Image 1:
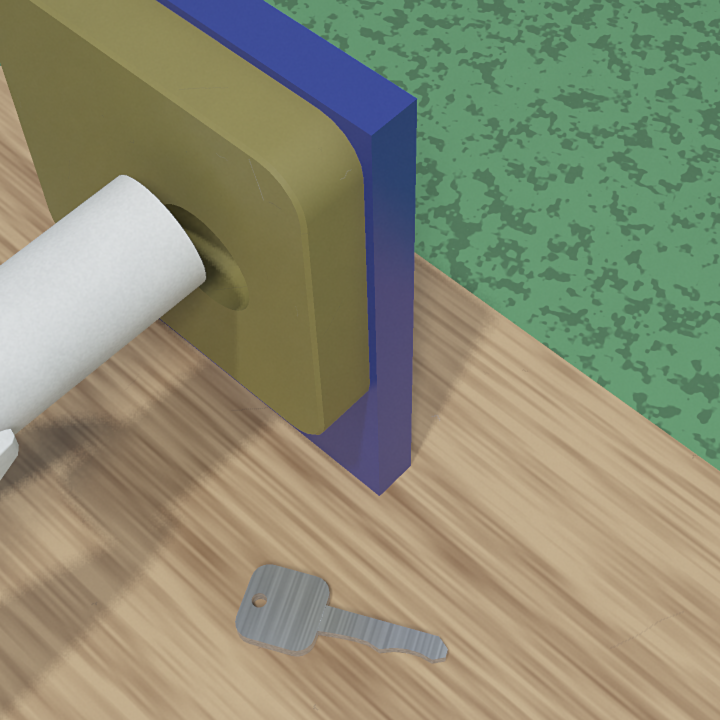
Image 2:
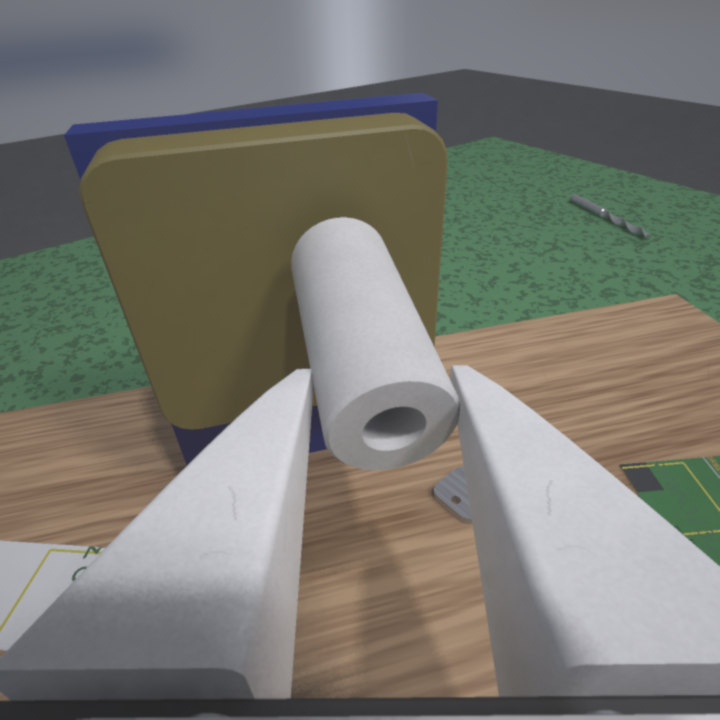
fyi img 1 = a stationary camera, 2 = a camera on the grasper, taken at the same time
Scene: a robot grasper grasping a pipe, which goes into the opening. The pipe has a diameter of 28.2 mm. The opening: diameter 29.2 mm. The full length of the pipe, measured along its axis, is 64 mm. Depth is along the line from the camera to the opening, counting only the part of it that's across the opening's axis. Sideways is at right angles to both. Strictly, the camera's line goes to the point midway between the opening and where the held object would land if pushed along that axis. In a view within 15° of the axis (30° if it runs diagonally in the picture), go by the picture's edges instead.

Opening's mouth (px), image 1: (203, 258)
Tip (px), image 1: (161, 230)
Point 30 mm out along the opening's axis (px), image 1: (100, 340)
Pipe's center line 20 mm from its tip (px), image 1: (86, 288)
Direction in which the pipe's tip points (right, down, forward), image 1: [0.72, -0.63, 0.31]
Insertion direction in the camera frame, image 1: [0.68, -0.62, 0.40]
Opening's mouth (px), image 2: (341, 295)
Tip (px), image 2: (339, 262)
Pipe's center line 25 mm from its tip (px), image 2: (356, 312)
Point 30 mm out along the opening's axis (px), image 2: (365, 347)
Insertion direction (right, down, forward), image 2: [-0.25, -0.59, 0.77]
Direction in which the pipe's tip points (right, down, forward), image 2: [-0.20, -0.66, 0.73]
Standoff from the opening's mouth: 8.1 mm
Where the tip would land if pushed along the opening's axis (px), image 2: (333, 251)
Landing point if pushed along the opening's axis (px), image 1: (189, 208)
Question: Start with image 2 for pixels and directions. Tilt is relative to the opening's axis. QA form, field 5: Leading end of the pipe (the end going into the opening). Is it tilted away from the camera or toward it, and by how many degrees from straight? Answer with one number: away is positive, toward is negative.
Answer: -3°
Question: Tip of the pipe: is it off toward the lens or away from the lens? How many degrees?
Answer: Toward the lens, 3°
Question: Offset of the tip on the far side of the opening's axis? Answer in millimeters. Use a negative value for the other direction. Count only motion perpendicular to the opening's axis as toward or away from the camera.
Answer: -15.5
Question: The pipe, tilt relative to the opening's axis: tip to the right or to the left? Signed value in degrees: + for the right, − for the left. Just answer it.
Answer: 5
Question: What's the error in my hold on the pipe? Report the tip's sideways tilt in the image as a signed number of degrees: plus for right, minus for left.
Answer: 5°
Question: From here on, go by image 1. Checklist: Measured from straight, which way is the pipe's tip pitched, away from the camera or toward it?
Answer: The tip is pitched 6° toward the camera.
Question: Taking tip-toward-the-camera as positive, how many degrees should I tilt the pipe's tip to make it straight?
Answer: -6 degrees
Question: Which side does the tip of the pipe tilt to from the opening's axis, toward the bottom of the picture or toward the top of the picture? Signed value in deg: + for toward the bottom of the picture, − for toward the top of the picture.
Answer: 0
